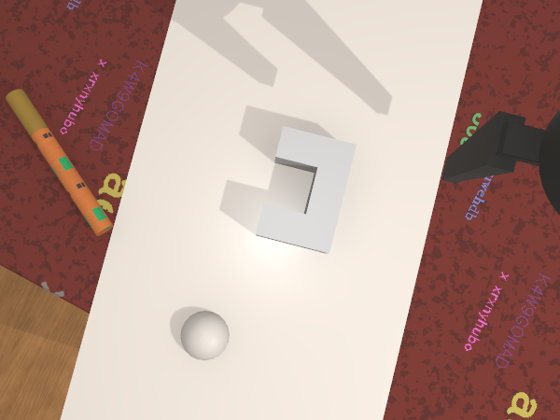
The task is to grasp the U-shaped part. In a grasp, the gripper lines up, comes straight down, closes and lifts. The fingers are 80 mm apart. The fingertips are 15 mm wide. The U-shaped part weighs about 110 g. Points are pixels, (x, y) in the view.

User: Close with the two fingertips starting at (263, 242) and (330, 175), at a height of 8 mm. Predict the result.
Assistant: A finger hits the U-shaped part on the way in.
